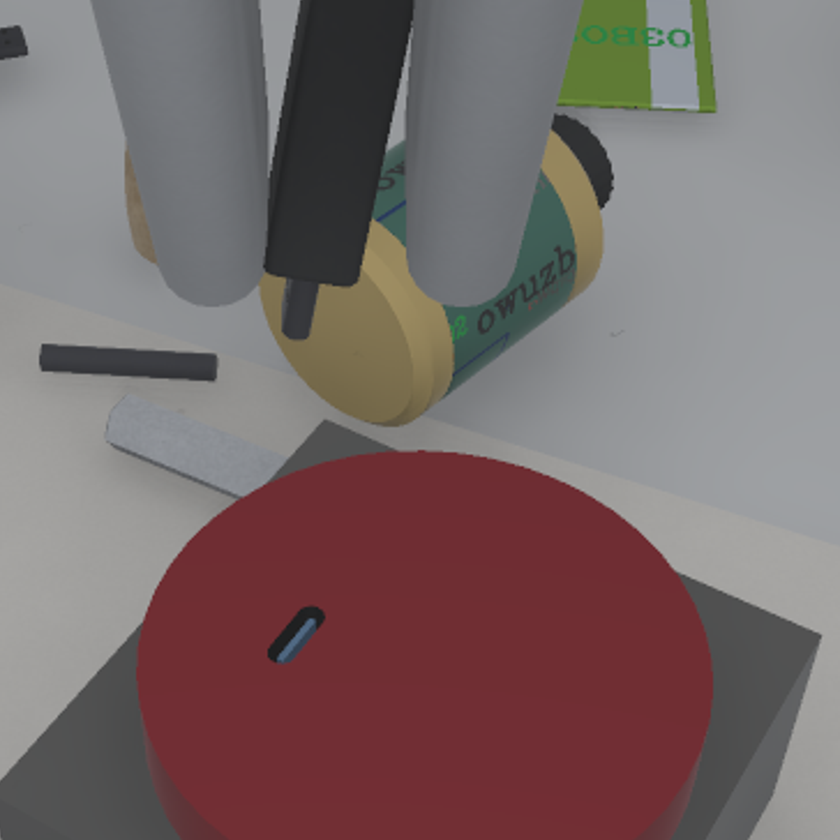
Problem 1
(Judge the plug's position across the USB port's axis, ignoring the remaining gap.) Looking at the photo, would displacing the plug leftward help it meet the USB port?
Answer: Yes
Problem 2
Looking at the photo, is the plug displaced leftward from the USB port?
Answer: No
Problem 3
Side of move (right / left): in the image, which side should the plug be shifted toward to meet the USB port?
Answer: Left
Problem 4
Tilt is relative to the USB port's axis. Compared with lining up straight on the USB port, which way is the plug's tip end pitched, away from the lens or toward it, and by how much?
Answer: Toward the lens, 15°
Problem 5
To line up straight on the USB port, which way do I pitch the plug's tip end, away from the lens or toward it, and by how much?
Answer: Away from the lens, 15°
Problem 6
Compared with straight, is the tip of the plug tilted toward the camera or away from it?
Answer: The tip is tilted 15° toward the camera.
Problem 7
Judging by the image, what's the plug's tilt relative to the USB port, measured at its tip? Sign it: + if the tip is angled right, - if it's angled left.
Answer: -11°
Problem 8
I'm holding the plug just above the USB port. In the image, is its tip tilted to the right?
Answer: No
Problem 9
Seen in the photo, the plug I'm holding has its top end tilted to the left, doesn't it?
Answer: No
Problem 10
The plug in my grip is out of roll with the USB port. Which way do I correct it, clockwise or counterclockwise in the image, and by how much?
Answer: Clockwise, by 32°.
